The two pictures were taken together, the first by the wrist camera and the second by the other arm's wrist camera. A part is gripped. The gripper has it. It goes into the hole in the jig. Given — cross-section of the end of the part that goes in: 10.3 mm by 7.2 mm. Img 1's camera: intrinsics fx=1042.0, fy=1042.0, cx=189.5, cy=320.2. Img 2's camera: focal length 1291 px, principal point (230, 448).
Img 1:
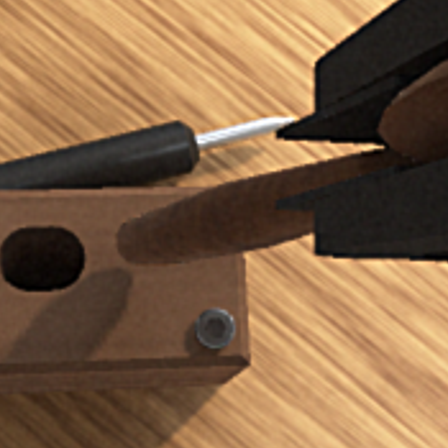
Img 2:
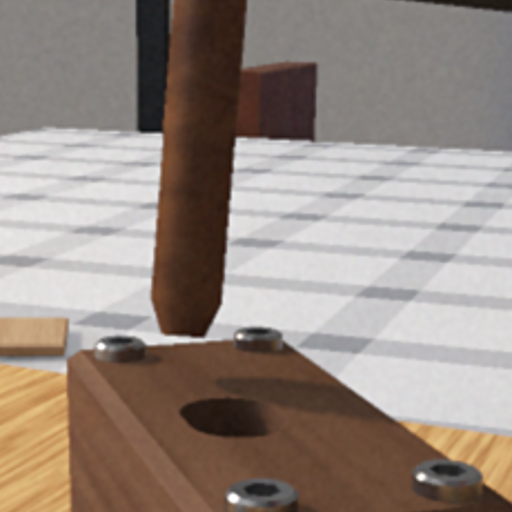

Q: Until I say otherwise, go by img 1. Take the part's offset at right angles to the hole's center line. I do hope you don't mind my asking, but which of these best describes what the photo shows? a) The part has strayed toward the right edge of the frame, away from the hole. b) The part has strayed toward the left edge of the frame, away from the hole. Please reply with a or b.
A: a
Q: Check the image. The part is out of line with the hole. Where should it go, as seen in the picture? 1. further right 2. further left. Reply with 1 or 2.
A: 2
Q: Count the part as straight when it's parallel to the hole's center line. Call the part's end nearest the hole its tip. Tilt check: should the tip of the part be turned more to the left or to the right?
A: right
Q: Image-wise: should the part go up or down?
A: Down
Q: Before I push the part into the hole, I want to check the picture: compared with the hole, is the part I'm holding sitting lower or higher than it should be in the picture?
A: higher
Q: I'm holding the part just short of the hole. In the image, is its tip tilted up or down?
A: Up
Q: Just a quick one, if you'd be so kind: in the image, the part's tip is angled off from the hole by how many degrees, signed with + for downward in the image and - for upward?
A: -8°
